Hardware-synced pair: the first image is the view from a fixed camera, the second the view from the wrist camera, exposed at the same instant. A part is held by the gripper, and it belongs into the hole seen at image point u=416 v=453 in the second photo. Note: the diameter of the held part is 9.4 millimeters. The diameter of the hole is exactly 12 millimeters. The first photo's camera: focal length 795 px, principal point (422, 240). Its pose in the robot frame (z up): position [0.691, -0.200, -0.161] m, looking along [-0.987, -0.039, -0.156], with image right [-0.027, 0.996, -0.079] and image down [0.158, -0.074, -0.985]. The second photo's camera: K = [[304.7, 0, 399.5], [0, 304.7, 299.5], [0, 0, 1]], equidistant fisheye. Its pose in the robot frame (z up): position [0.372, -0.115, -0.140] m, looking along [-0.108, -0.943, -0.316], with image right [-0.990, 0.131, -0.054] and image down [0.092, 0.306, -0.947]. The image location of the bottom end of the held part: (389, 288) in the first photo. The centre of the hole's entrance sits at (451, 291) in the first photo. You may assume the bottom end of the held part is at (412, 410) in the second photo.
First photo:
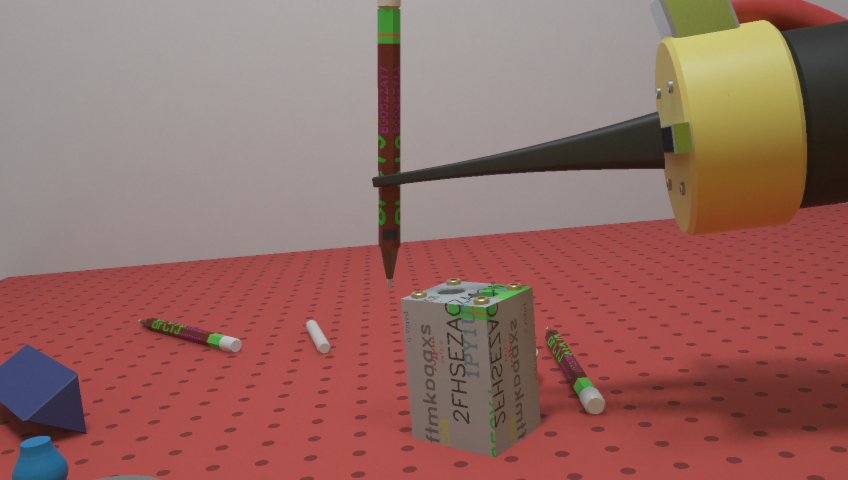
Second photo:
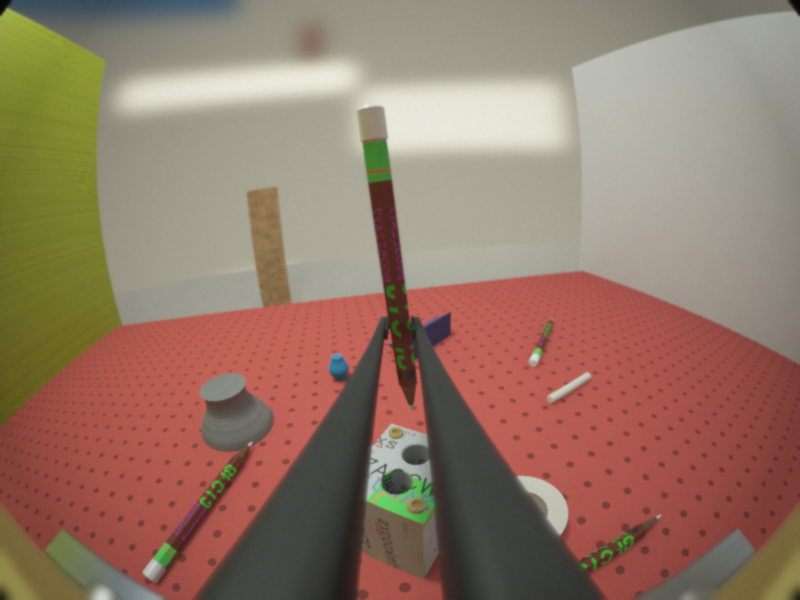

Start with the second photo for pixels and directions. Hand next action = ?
Tilt the part's top 4° to the right and 6° further from the camera, pivoting on its leading end. Move the part 1 mm to the right and 26 mm nearer to the camera. Then slide it straight in.
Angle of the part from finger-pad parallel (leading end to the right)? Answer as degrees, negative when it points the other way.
7
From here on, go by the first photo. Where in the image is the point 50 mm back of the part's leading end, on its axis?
(389, 173)
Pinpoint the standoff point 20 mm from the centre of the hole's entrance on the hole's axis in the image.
(447, 244)
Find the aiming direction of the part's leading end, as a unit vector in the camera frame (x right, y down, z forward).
[-0.01, 0.97, 0.24]
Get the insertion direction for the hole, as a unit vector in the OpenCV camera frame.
[0.08, 0.98, 0.16]
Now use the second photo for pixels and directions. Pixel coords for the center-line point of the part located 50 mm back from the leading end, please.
(399, 319)
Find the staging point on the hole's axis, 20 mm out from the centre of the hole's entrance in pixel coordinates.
(415, 418)
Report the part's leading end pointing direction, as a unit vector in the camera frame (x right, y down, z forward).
[0.12, 0.91, 0.41]
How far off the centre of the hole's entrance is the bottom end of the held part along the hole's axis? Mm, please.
2 mm
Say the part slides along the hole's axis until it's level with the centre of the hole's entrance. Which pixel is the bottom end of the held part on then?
(412, 414)
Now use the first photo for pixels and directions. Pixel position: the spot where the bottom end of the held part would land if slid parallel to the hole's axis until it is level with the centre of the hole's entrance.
(390, 294)
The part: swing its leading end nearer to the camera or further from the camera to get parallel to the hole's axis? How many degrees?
nearer, 5°
